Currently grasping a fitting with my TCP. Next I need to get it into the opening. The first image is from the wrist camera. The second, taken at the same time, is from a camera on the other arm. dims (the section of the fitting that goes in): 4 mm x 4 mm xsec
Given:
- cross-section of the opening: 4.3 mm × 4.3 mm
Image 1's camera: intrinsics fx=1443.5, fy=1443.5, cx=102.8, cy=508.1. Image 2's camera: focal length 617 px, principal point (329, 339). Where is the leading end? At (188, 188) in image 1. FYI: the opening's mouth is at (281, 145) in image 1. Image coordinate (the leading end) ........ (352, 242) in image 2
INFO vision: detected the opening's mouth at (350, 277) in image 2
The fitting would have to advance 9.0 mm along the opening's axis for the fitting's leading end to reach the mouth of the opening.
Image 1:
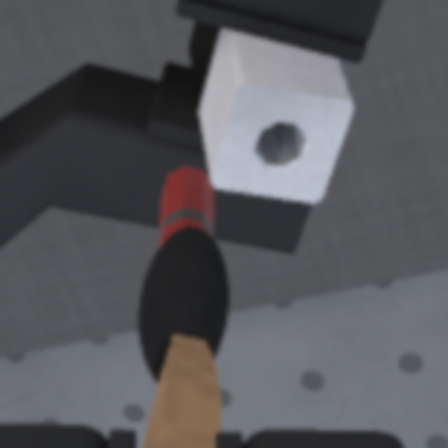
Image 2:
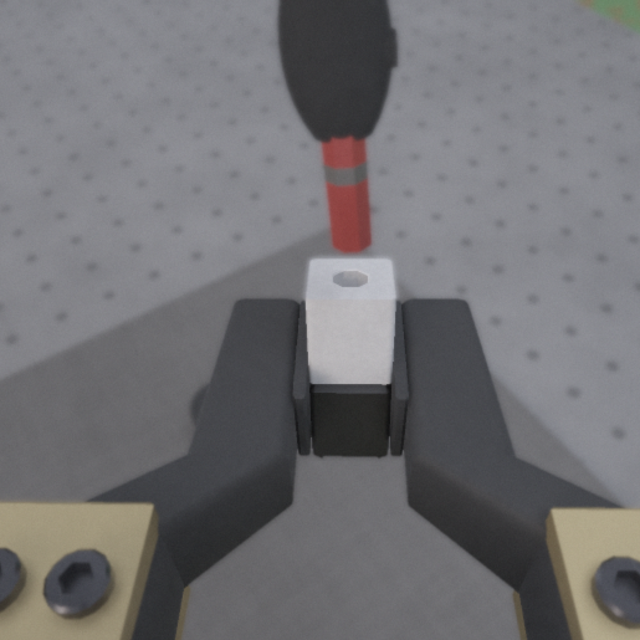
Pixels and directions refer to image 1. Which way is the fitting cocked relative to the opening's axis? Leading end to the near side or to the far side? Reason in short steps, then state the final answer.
If it were straight, the fitting would be seen about 33° from end-on
It's seen about 27° from end-on
Its rear end leans 33 - 27 = 6° to the near side, so its leading end points to the far side
So: far side
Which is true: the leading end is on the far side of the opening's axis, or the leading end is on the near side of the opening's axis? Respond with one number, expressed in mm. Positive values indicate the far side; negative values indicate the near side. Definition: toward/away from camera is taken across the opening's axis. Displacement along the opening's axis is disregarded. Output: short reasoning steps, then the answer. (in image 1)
Image 1: leading end at (188, 188), opening at (281, 145)
Image 2: leading end at (352, 242), opening at (350, 277)
Let g be the gap along the axis, d the offset away from image 1's camera, and s the offset to the right in image 1
s ≈ -8.5 mm
In image 1 it looks 1.3 mm out along the axis: 0.54 g + 0.84 d + 0.05 s = 1.3
In image 2 it looks 3.6 mm out along the axis: 0.88 g + 0.19 d + 0.43 s = 3.6
Solving: g = 9.1 mm, d = -3.8 mm
So: -3.8
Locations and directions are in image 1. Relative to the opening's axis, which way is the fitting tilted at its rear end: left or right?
left
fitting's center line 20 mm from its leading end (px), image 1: (183, 315)
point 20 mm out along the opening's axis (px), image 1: (313, 280)
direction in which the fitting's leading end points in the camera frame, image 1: [0.06, -0.64, 0.77]
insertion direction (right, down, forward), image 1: [-0.04, -0.71, 0.70]
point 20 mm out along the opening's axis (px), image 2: (351, 108)
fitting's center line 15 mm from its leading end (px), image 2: (339, 93)
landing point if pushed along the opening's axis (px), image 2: (352, 317)
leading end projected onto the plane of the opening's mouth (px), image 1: (179, 131)
